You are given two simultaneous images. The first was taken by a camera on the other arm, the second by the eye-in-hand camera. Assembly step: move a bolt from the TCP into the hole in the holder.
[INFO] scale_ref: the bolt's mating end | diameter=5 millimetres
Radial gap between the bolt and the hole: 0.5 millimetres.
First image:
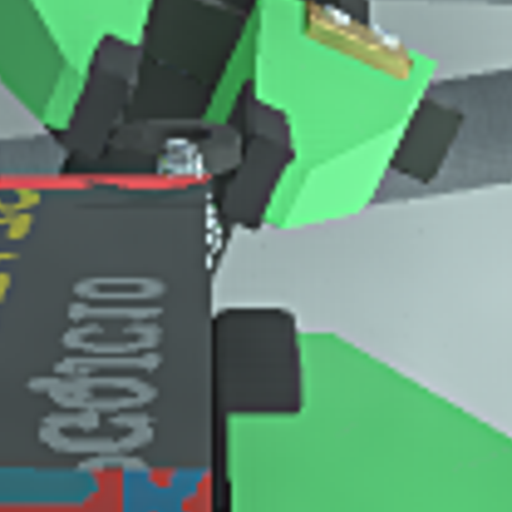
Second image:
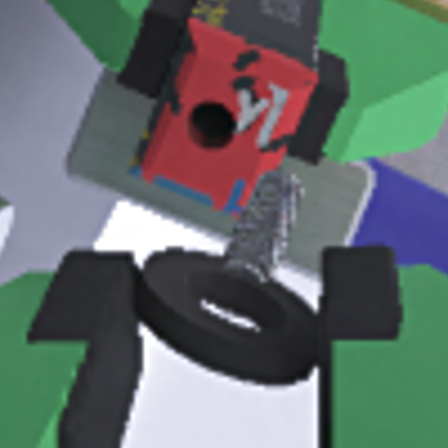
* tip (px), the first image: [195, 237]
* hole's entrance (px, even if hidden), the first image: [96, 291]
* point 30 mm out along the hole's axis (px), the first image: [116, 191]
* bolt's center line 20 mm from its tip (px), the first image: [182, 181]
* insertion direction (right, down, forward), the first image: [-0.04, 0.33, -0.94]
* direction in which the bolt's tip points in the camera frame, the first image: [0.04, 0.34, -0.94]
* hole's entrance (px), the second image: [211, 125]
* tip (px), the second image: [278, 191]
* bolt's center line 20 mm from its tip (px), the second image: [252, 255]
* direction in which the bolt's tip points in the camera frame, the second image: [0.13, -0.30, 0.94]
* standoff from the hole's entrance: 28.0 mm
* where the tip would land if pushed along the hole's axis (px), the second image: [285, 119]
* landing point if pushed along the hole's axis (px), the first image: [191, 339]
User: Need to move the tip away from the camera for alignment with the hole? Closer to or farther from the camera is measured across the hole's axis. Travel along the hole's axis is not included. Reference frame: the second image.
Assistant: yes
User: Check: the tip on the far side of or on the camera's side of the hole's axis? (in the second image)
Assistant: camera's side
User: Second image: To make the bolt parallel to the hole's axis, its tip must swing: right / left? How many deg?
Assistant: 5 degrees left
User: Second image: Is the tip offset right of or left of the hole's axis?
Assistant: right
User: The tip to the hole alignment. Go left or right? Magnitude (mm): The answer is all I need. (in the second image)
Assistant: 8.5 mm left
